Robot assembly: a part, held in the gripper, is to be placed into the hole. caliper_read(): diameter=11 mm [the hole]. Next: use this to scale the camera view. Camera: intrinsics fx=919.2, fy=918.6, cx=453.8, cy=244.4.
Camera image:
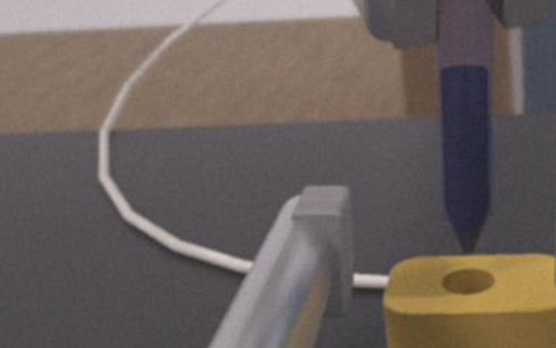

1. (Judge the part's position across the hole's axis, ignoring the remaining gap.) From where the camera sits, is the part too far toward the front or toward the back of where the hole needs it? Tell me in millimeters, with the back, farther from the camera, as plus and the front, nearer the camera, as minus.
-1.2 mm
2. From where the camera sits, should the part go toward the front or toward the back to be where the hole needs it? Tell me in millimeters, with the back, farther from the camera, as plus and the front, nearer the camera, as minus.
+1.2 mm
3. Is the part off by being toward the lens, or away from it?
Toward the lens, 1.2 mm.
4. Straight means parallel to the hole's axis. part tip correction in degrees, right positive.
2
